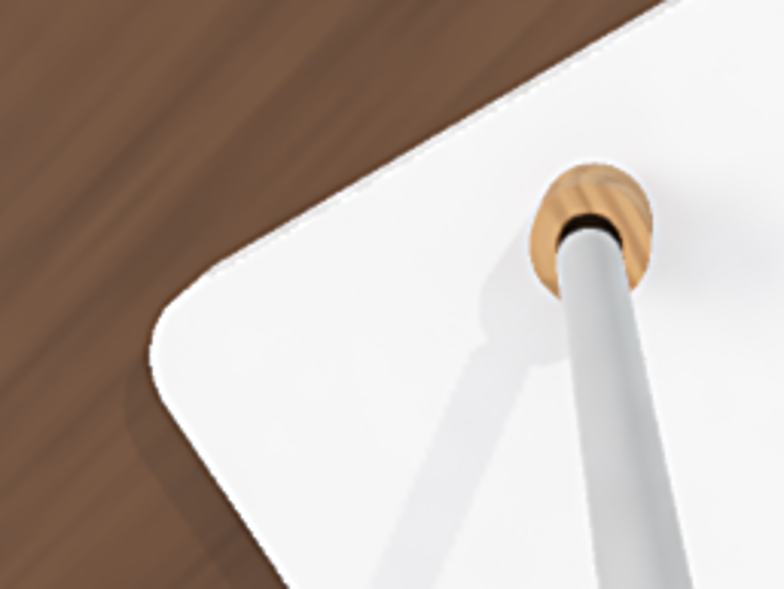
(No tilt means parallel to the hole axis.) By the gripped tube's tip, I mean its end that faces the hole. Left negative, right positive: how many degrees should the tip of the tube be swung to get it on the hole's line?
5.5°
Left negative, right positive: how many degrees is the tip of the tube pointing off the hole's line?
-5.5°
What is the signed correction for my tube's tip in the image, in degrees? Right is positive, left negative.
5.5°
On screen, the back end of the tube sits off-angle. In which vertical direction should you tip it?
Up
